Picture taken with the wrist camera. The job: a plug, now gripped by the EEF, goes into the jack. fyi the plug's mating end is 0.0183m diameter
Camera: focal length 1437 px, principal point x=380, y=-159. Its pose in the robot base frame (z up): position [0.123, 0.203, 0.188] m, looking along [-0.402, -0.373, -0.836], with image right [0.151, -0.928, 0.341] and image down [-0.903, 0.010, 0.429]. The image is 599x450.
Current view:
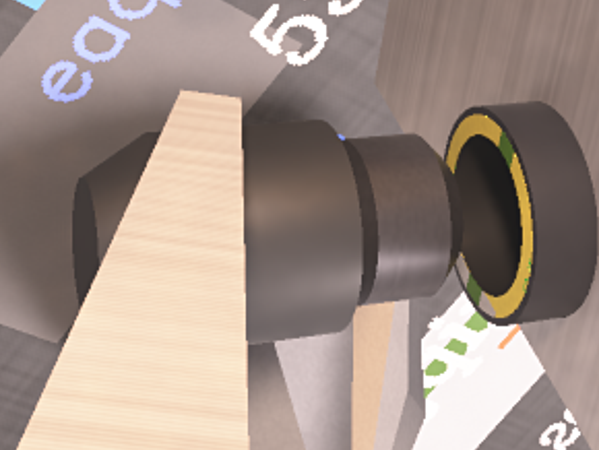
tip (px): x=439, y=212
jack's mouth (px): x=485, y=214
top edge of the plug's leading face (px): x=433, y=155
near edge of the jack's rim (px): x=520, y=210
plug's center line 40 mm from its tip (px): x=91, y=249
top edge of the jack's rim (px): x=475, y=134
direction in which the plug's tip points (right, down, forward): [0.93, 0.00, 0.38]
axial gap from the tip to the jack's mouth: 6 mm
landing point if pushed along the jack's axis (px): x=485, y=206
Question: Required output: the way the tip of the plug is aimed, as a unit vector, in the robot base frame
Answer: [-0.01, -1.00, 0.00]
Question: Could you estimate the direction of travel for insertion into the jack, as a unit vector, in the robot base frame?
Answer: [0.00, -1.00, 0.00]
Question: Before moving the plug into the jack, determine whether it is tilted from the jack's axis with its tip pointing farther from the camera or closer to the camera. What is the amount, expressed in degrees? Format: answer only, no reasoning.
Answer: 0°
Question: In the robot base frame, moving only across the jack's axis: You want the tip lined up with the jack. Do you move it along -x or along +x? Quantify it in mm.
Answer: -x, 1 mm
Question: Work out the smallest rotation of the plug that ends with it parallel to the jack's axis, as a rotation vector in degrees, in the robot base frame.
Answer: [0, 0, 1]
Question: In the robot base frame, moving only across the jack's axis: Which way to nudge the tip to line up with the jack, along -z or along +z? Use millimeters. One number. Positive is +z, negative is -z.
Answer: 0
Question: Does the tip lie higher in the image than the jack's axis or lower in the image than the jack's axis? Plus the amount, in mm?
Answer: higher, 1 mm
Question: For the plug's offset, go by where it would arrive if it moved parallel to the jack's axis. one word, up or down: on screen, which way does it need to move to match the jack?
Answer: down
